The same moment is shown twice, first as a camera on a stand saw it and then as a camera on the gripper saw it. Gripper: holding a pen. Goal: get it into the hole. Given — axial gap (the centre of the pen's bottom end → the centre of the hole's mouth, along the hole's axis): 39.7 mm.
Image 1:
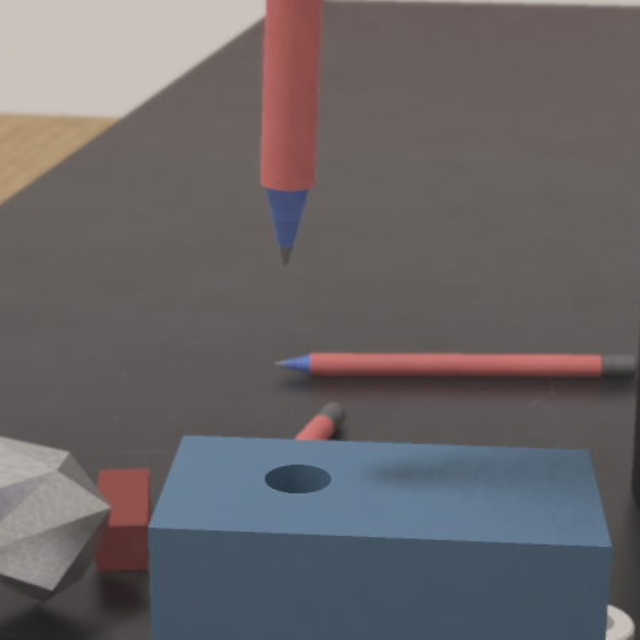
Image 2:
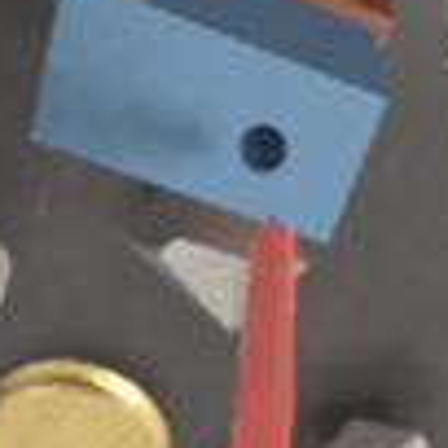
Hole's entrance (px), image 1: [297, 478]
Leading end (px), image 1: [284, 264]
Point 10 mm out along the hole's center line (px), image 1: [297, 425]
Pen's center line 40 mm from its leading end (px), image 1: [293, 23]
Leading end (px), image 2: [274, 216]
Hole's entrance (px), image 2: [263, 149]
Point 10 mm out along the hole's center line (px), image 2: [262, 167]
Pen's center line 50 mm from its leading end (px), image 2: [268, 323]
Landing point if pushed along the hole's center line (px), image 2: [275, 138]
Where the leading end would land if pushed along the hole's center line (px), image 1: [285, 486]

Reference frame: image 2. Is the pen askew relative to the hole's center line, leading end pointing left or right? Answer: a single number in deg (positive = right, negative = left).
1

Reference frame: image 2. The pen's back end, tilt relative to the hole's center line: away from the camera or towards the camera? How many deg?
Towards, 5°

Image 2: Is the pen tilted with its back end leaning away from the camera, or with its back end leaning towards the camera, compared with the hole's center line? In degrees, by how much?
Towards, 5°

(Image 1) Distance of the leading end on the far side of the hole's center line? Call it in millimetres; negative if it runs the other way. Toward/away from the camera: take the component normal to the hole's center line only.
-3.1

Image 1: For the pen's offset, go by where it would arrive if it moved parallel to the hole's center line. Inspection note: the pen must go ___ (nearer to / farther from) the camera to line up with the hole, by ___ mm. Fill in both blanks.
Farther from, 3.1 mm

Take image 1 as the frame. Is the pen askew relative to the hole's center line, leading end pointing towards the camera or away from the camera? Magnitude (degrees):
Away, 4°

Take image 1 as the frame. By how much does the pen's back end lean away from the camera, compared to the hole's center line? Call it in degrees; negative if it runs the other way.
-4
